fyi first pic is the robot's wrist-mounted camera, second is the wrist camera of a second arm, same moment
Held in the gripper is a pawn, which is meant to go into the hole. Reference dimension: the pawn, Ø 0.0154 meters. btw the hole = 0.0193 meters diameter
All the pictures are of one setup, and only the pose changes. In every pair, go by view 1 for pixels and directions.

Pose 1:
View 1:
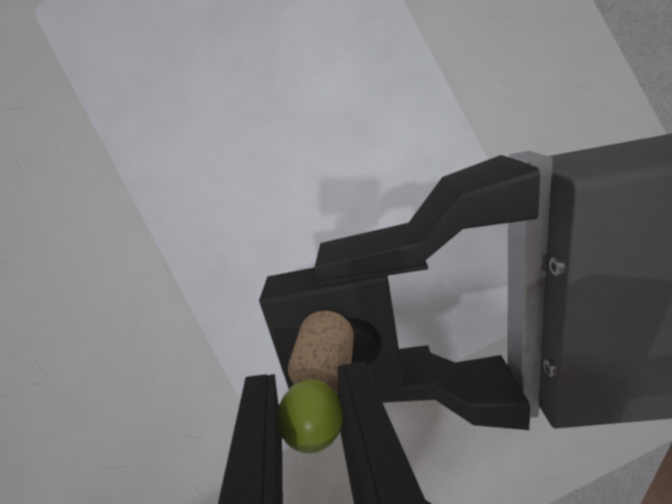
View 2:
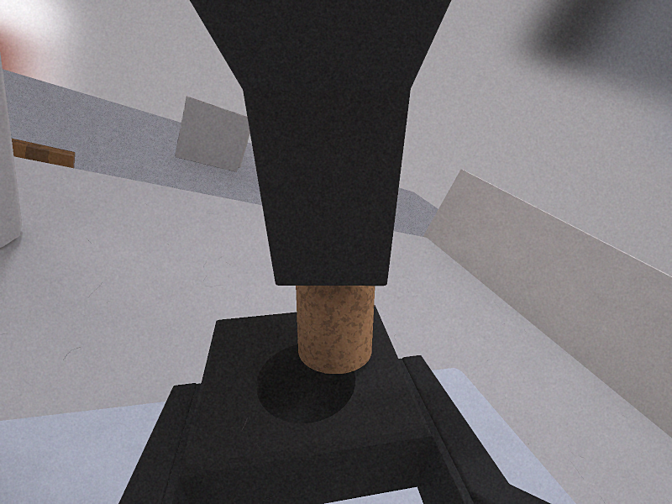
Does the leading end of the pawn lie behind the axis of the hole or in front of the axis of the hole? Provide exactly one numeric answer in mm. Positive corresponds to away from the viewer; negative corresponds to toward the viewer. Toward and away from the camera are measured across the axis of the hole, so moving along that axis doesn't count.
-5.7
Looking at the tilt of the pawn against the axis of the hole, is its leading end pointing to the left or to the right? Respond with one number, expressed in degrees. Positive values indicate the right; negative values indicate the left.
7.3
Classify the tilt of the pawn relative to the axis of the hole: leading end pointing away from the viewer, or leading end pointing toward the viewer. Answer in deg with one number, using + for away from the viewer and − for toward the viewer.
0.5
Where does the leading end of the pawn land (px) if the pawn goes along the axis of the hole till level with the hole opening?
(326, 330)
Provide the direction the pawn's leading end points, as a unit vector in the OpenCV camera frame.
[0.10, -0.38, 0.92]
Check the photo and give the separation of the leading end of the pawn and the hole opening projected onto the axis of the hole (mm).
1.1 mm

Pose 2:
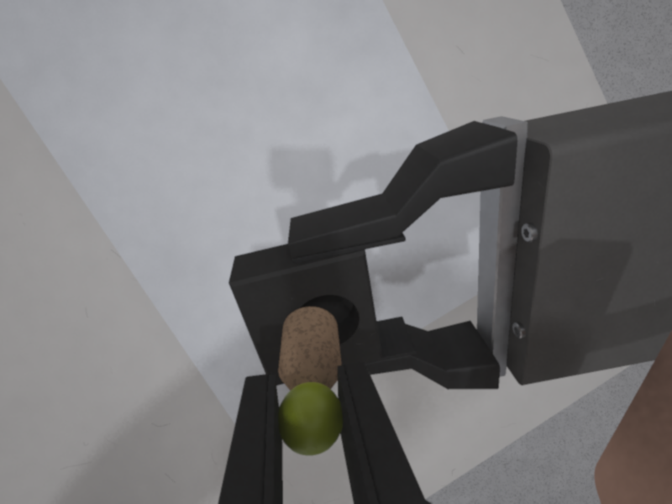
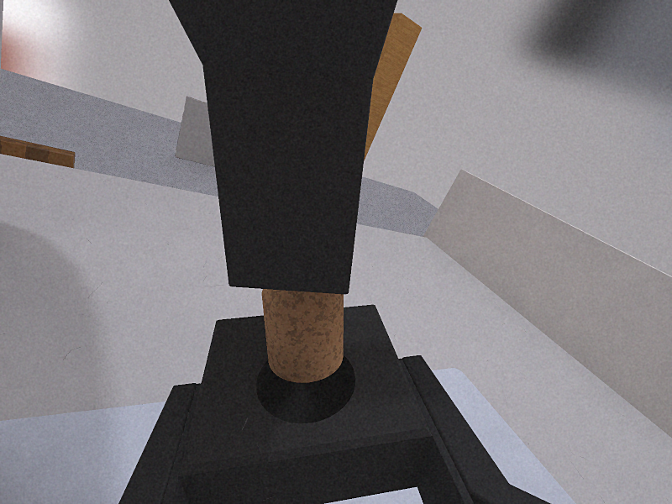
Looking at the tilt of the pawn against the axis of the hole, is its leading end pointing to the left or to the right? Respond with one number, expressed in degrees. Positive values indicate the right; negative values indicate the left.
5.0
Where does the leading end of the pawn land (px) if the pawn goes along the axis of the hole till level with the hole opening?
(310, 325)
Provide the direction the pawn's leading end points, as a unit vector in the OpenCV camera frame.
[-0.07, -0.46, 0.88]
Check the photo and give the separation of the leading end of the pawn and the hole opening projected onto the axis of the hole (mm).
0.8 mm

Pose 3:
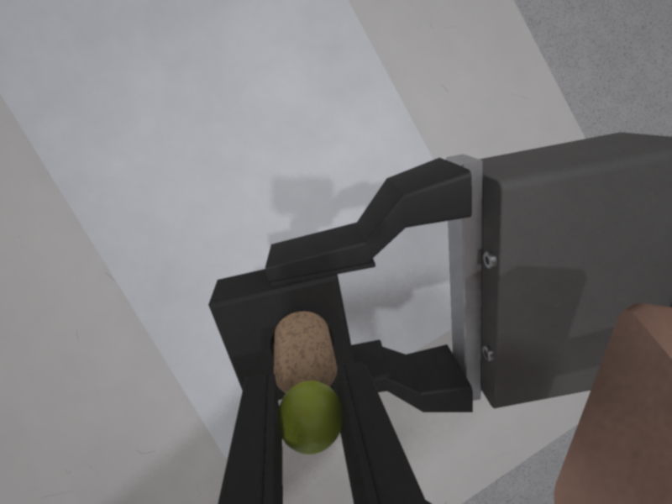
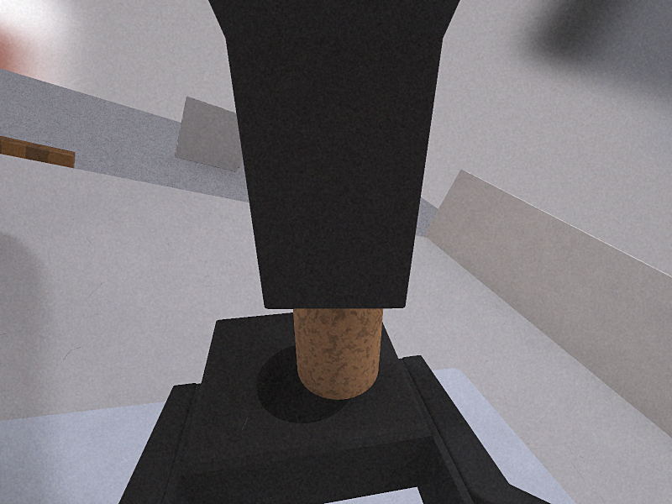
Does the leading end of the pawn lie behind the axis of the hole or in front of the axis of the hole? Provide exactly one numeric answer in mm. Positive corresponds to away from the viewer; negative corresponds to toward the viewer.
-6.2
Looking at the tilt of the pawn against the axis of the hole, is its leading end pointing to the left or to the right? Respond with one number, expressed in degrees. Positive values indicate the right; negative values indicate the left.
0.0
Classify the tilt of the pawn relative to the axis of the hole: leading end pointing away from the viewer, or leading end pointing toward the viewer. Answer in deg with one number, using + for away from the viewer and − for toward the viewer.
0.0
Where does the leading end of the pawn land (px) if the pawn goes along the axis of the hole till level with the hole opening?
(301, 327)
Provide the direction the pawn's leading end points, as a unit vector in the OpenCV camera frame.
[-0.16, -0.39, 0.91]
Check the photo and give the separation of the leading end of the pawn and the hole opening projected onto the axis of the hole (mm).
3.0 mm

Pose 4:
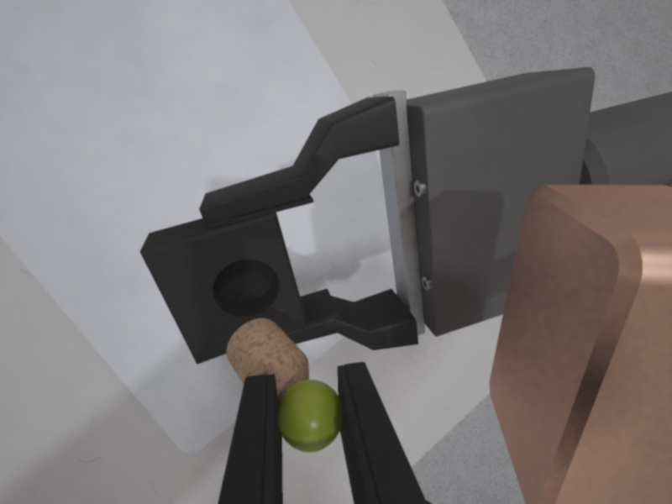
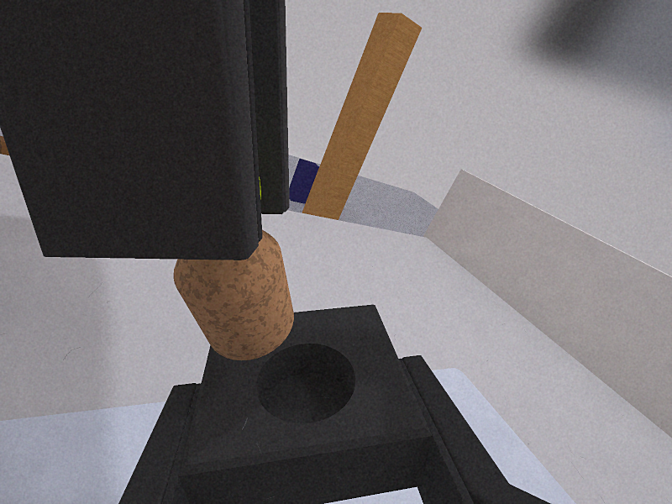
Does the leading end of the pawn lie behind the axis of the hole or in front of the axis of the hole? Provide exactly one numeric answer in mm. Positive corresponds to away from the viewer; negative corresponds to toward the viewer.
9.3
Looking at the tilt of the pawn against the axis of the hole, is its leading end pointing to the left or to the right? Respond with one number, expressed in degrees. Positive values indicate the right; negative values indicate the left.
-18.1
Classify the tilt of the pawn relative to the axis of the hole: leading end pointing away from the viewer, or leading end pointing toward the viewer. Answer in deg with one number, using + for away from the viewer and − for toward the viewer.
-1.8
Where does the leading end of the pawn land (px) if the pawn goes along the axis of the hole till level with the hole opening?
(248, 315)
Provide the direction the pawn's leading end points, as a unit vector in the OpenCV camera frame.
[-0.60, -0.33, 0.73]
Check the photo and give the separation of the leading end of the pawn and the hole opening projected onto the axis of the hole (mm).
13.5 mm
